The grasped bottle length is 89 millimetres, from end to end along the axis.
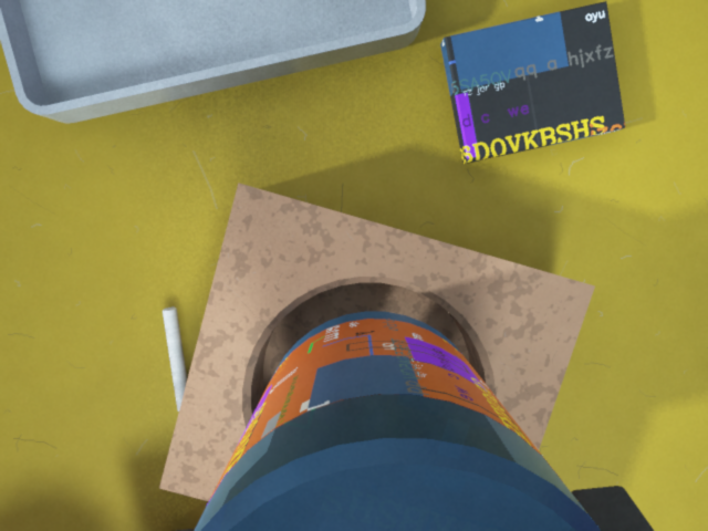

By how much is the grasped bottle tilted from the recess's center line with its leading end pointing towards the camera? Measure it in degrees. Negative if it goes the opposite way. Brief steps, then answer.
If it were straight, the grasped bottle would be seen about 24° from end-on
It's seen about 24° from end-on
Its tail end leans 24 - 24 = 0°
=> 0
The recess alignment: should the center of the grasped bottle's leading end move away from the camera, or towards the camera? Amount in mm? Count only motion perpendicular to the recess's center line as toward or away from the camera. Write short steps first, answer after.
Leading end at (373, 415), recess at (369, 402)
Gap along the axis ≈ 1.3 mm
Pushed straight in, it lands at (373, 413)
Its miss has a component of 11.8 px away from the camera
Scale that way ≈ 3.39 px/mm
Offset = 11.8 / 3.39 = 3.5 mm
=> 3.5 mm towards
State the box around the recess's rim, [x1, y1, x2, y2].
[250, 284, 488, 513]
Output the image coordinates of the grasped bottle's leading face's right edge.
(473, 405)
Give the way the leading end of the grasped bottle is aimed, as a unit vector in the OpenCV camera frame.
[0.00, -0.10, 0.99]
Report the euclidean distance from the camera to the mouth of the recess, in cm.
13.8 cm
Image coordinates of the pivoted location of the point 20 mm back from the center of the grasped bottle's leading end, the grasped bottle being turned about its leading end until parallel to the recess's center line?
(377, 451)
